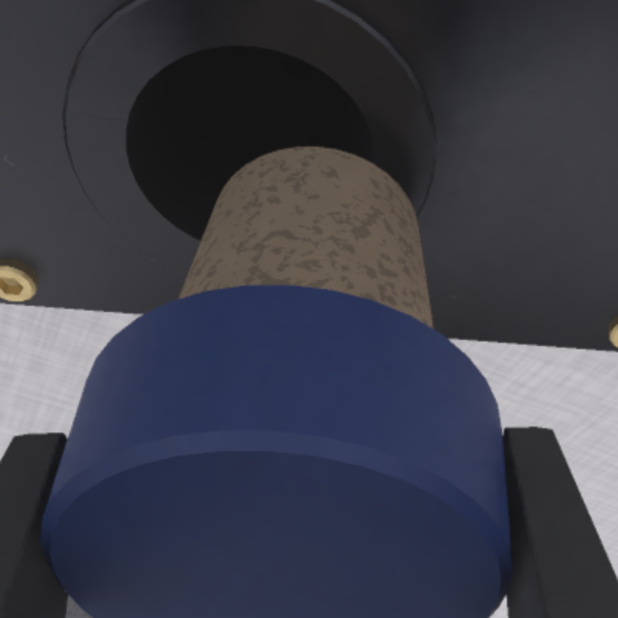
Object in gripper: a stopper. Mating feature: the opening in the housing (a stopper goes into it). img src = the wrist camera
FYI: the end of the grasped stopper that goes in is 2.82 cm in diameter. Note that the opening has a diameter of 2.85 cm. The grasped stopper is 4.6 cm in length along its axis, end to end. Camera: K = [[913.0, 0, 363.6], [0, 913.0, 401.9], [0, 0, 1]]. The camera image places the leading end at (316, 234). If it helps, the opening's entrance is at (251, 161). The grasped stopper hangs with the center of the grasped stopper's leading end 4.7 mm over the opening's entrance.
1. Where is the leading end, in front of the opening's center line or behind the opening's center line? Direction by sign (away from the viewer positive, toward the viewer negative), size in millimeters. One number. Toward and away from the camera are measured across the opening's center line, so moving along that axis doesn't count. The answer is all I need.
6
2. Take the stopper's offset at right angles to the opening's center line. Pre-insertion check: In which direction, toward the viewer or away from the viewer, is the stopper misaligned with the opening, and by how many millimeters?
Away from the viewer, 6 mm
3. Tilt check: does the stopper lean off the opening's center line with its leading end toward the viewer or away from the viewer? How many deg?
Away, 1°
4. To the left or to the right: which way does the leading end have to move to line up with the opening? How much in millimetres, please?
Left, 8 mm
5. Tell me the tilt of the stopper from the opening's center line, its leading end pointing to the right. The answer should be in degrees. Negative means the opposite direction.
2
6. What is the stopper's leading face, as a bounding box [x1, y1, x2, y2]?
[213, 147, 418, 308]
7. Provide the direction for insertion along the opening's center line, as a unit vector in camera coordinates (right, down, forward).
[0.01, -0.78, 0.63]
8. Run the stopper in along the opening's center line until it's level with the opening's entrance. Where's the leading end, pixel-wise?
(317, 208)
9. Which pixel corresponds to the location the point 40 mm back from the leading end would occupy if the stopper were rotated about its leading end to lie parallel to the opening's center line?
(295, 530)
